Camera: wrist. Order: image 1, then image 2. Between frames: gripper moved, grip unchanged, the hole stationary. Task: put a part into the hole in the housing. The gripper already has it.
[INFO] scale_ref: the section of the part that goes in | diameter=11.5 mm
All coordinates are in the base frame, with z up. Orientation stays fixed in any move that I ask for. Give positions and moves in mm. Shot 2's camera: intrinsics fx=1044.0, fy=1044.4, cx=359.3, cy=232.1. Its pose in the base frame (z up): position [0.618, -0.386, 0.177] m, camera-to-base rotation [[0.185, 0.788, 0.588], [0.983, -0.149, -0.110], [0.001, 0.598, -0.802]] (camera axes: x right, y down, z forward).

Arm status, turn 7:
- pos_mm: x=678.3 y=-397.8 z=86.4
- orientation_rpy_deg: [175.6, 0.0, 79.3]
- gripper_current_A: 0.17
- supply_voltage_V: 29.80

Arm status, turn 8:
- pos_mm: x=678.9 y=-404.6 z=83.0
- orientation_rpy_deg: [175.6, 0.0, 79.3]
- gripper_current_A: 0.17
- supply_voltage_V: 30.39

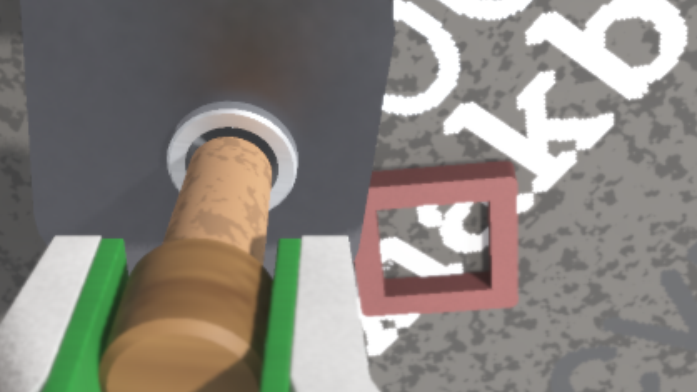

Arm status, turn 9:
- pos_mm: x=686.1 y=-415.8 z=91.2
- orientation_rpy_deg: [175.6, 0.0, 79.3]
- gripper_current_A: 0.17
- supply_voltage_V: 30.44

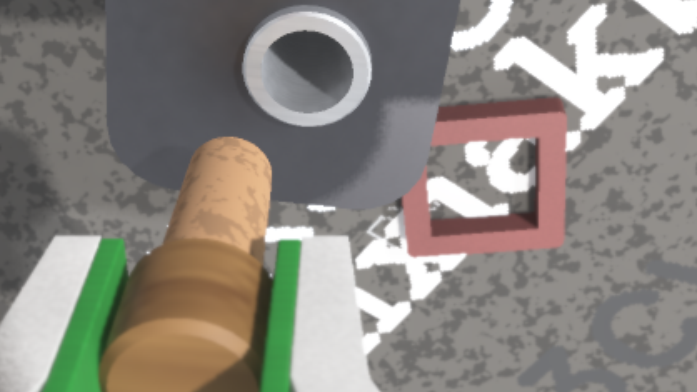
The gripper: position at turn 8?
x=678.9 y=-404.6 z=83.0
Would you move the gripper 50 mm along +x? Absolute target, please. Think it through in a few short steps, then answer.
Now at x=686.1 y=-415.8 z=91.2
Move by x=50.0 y=0.0 z=0.0
x: 686.1 + 50.0 = 736.1
y: -415.8 + 0.0 = -415.8
z: 91.2 + 0.0 = 91.2
So: x=736.1 y=-415.8 z=91.2
